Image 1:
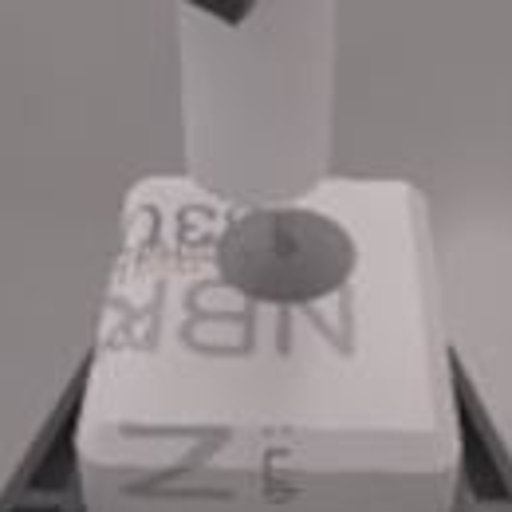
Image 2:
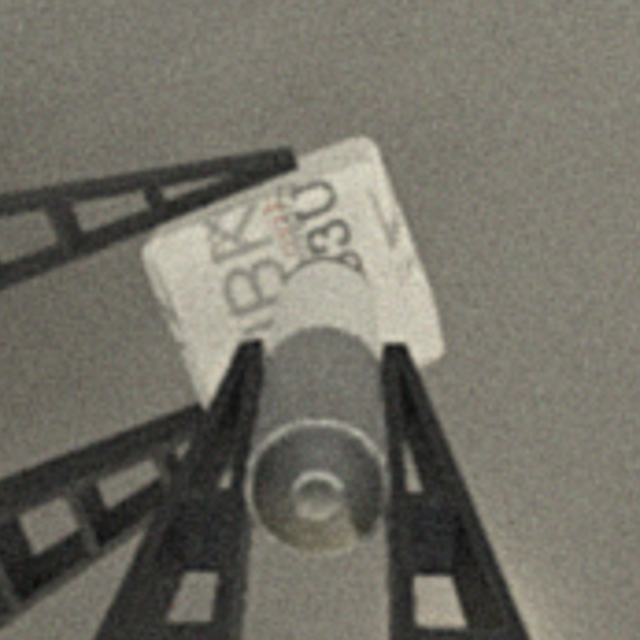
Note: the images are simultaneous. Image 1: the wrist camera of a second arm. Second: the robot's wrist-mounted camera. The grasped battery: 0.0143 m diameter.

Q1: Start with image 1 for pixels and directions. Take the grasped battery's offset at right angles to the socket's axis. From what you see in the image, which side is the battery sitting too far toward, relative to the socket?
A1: The left
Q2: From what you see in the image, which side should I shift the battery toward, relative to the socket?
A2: The right
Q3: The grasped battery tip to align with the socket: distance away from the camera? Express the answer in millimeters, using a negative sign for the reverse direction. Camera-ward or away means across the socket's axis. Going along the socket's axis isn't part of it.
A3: -1
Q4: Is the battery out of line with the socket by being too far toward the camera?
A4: No
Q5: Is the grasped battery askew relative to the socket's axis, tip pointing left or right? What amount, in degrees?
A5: 0 degrees
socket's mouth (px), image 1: [285, 252]
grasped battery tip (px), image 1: [257, 163]
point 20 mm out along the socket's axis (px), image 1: [287, 94]
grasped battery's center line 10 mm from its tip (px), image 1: [257, 79]
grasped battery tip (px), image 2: [326, 308]
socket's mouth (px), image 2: [326, 302]
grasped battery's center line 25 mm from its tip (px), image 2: [322, 381]
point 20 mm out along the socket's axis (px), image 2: [323, 354]
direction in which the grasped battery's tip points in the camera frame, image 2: [0.01, -0.15, 0.99]
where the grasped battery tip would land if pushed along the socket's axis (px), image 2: [327, 283]
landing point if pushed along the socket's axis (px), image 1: [258, 243]
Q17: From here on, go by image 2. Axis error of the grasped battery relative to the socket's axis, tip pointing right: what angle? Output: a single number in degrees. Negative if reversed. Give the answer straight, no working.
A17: 0
